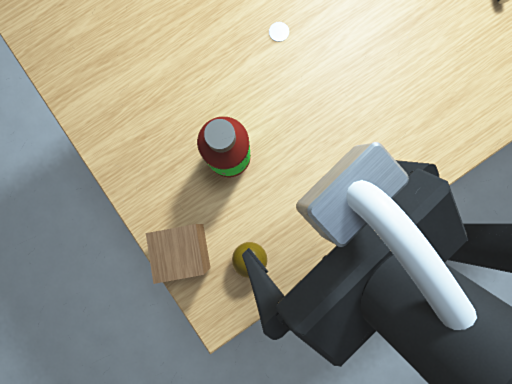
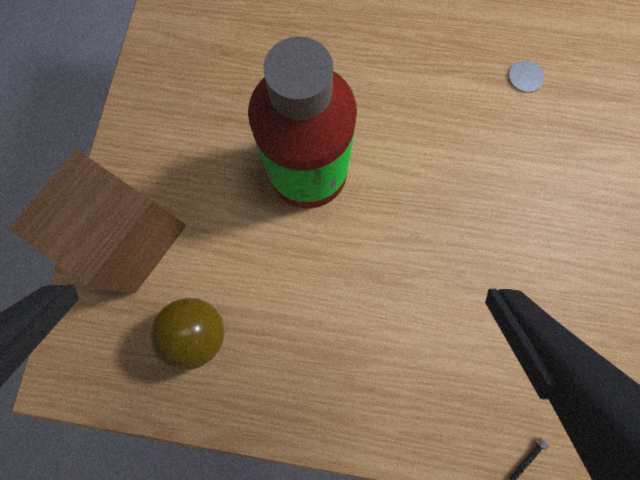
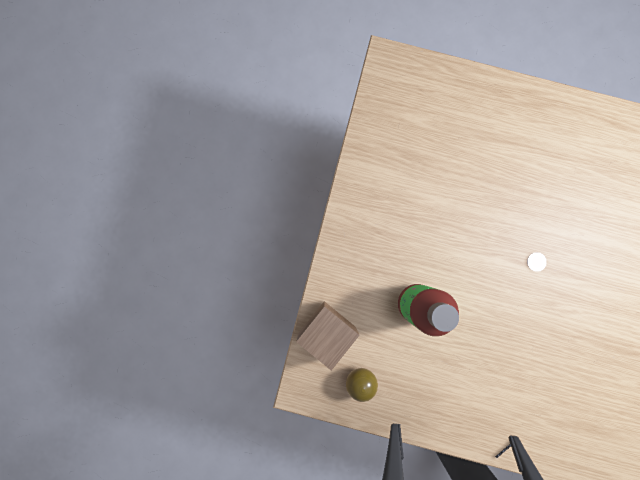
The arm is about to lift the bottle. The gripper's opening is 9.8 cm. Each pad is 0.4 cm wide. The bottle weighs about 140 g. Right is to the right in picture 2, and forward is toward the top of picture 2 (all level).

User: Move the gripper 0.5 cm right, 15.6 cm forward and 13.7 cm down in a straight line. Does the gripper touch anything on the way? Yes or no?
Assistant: Yes
